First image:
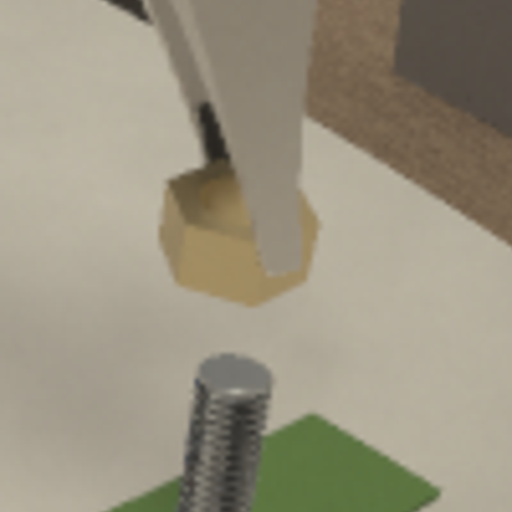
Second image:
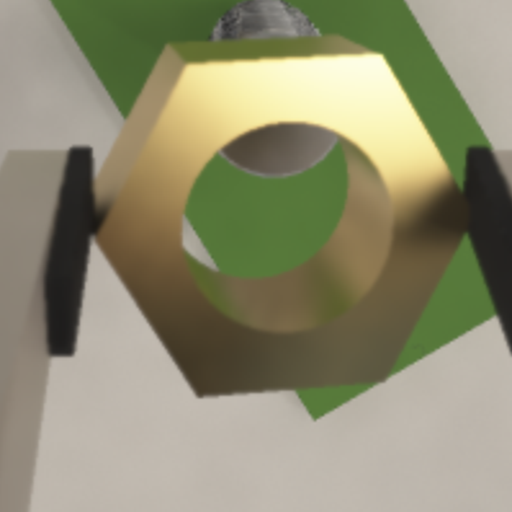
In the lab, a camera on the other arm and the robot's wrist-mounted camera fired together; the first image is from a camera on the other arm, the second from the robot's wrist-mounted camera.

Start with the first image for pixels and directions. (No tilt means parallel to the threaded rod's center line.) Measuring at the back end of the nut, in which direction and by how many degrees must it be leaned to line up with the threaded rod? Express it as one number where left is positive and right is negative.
+3.0°

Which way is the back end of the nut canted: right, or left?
It's canted right.

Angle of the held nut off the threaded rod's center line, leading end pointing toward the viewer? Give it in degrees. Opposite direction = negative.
-8.8

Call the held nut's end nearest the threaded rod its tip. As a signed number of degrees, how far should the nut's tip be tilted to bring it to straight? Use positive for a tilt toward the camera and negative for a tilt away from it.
+8.8°

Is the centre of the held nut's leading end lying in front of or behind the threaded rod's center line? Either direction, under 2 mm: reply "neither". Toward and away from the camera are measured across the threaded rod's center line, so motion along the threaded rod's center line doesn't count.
neither

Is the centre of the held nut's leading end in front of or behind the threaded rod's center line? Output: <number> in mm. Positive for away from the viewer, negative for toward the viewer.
1.5

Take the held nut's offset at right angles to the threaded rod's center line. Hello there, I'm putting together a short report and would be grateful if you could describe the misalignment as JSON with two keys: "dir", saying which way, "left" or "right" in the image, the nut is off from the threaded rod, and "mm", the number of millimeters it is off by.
{"dir": "left", "mm": 4.4}

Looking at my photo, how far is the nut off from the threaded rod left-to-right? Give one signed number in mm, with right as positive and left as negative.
-4.4 mm
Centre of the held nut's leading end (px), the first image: (231, 261)
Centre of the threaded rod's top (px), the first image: (235, 372)
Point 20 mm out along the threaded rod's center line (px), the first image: (245, 300)
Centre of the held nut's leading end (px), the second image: (256, 185)
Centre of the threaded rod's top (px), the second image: (274, 106)
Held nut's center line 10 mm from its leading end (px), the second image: (274, 209)
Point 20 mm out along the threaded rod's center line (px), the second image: (279, 136)
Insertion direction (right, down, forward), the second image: [0.02, -0.11, 0.99]
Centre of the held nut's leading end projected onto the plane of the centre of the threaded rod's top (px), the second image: (252, 133)
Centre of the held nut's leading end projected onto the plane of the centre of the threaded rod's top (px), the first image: (218, 367)

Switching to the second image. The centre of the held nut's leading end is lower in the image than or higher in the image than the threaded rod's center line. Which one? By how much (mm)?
3.7 mm lower

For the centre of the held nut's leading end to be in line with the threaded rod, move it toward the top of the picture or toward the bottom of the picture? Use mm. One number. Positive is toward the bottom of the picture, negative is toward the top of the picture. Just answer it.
-3.7

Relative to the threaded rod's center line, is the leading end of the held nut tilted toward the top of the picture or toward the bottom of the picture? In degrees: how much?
0.0°
